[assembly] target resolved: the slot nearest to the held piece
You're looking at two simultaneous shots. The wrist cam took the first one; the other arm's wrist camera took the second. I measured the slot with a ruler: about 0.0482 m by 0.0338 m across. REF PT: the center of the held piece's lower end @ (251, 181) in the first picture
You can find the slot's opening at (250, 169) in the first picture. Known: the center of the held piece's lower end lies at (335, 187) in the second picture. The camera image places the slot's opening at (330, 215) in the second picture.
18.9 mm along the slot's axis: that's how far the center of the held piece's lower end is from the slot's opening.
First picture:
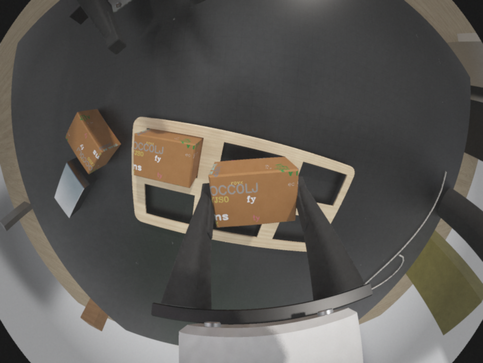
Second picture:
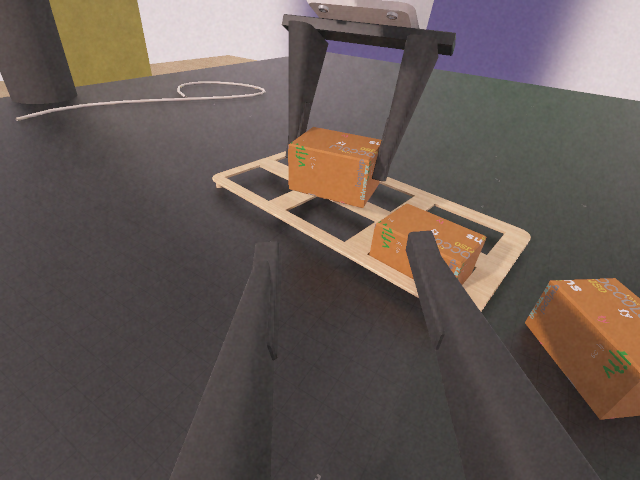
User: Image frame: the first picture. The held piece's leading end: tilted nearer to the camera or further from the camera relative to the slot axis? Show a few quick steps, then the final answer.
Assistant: If it were straight, the held piece would be seen about 24° from end-on
It's seen about 22° from end-on
Its tail end leans 24 - 22 = 2° nearer to the camera, so its leading end points further from the camera
Final answer: Further
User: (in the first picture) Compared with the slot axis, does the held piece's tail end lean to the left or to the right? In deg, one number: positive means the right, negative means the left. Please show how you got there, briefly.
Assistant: Leading end at (251, 181)
20 mm back along its center line: (254, 194)
If it were straight, that would be at (253, 195)
The difference has a component of 0.6 px to the right
At about 1.75 px/mm, that's 0.6 / 1.75 = 0.3 mm
Its tail end leans asin(0.3 / 20) = 1° that way, so its leading end points to the left
Final answer: 1
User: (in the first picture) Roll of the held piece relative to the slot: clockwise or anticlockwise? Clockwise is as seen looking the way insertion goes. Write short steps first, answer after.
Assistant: Across its leading end, its midline runs from (219, 184) to (283, 179)
Matched to the slot, that would run from (219, 174) to (281, 188)
So it's rolled about 18° anticlockwise
Final answer: Anticlockwise
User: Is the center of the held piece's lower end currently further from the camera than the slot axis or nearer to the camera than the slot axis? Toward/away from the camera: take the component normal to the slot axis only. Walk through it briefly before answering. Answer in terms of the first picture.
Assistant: The first picture: leading end at (251, 181), slot at (250, 169)
The second picture: leading end at (335, 187), slot at (330, 215)
Let g be the gap along the axis, d the offset away from the first picture's camera, and s the offset to the right in the first picture
s ≈ -0.5 mm
In the first picture it looks 7.9 mm out along the axis: 0.35 g + 0.94 d + 0.01 s = 7.9
In the second picture it looks 16.9 mm out along the axis: 0.86 g + 0.5 d + 0.12 s = 16.9
Solving: g = 18.9 mm, d = 1.4 mm
Final answer: Further
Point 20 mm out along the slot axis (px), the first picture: (252, 180)
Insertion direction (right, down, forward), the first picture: [-0.02, -0.40, 0.91]
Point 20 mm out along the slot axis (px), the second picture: (333, 186)
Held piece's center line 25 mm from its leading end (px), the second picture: (337, 147)
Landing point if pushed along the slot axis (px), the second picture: (332, 214)
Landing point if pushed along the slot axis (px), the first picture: (249, 171)
